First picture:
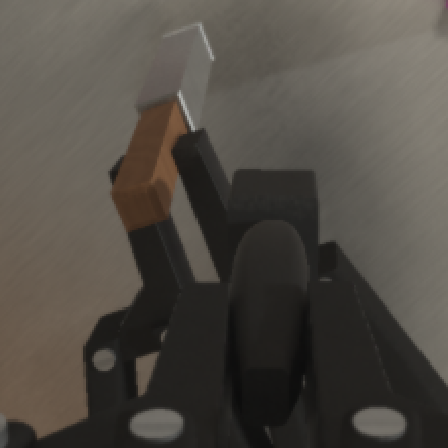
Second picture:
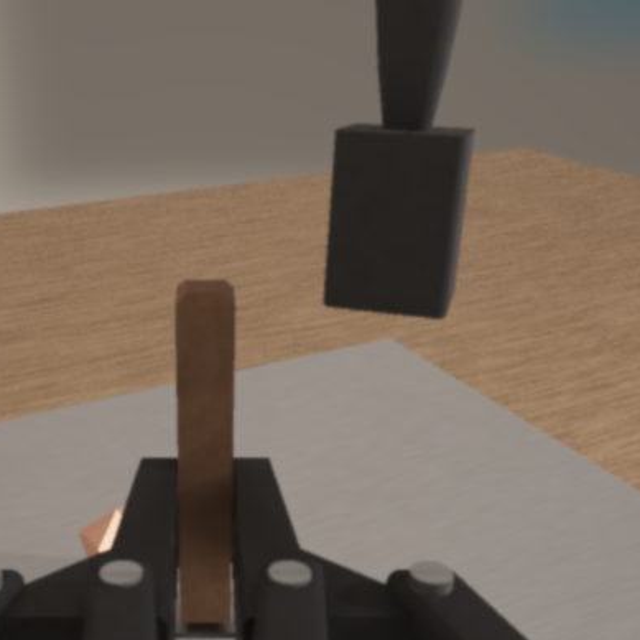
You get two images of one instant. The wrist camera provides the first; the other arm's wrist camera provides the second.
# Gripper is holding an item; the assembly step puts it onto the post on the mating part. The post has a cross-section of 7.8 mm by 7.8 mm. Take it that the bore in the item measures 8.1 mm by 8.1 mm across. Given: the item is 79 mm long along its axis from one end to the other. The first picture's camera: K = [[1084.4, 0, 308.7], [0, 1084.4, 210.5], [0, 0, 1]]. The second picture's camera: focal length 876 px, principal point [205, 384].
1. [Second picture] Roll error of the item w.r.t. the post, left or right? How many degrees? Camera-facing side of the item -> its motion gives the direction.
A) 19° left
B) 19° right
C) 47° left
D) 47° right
A
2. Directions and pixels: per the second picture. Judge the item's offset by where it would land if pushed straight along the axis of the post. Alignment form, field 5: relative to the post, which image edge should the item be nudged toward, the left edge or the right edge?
Left edge
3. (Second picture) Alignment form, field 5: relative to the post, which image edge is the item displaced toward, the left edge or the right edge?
Right edge
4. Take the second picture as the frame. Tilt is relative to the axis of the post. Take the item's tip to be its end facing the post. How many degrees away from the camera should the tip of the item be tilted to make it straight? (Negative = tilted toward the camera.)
7°
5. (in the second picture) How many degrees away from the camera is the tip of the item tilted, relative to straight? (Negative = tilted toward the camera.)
-7°
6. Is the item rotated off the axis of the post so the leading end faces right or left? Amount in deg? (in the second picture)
left, 1°
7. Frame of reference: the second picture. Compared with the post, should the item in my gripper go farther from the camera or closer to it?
It should go farther from the camera.
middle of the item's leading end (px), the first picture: [274, 209]
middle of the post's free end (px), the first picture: [138, 209]
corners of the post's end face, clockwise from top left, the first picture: [119, 200], [146, 191], [157, 217], [130, 226]
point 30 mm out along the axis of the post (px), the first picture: [115, 281]
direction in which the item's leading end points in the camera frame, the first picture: [-0.02, -0.25, 0.97]
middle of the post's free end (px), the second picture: [205, 286]
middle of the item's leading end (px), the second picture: [390, 299]
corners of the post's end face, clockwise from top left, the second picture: [186, 279], [224, 279], [225, 293], [185, 293]
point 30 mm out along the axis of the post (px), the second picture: [205, 42]
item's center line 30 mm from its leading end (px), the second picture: [416, 37]
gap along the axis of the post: 1.1 mm
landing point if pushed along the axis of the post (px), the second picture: [389, 307]
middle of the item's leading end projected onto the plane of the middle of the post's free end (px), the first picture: [274, 206]
